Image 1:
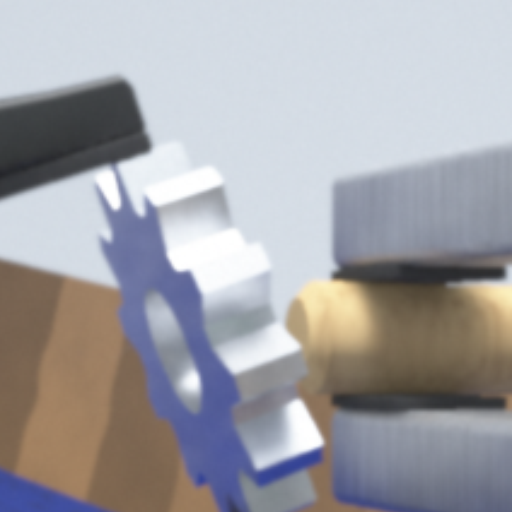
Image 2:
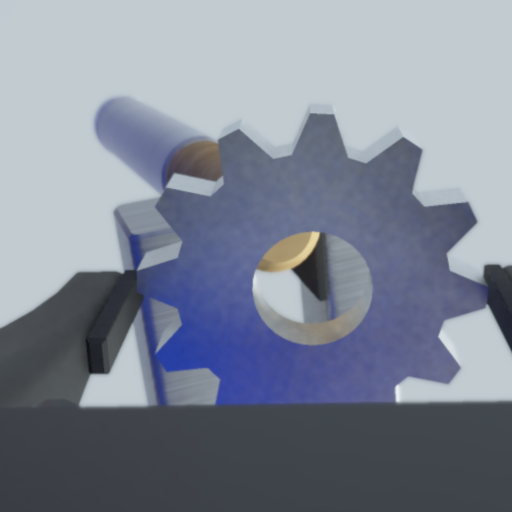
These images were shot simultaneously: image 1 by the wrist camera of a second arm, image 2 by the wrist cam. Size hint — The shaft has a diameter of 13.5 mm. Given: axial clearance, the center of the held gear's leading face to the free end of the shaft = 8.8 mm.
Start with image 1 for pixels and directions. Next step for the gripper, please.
Tilt the held gear's tail end 21 degrees up in the image, pivoting on its leading end. Move the held gear 0.1 cm down in the image and 0.4 cm away from the camera. Then slide it straight on.
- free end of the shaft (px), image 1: (296, 337)
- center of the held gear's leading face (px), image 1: (233, 328)
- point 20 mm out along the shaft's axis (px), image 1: (128, 334)
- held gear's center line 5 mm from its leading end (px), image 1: (193, 343)
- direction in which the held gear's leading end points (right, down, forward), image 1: [0.87, -0.34, 0.35]
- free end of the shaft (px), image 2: (280, 229)
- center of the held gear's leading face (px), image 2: (312, 270)
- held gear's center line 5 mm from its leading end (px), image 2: (312, 283)
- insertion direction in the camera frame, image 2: [-0.35, -0.28, 0.89]
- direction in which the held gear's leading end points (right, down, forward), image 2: [0.00, -0.34, 0.94]
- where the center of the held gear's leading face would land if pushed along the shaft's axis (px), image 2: (290, 254)
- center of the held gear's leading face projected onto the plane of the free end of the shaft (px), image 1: (306, 329)
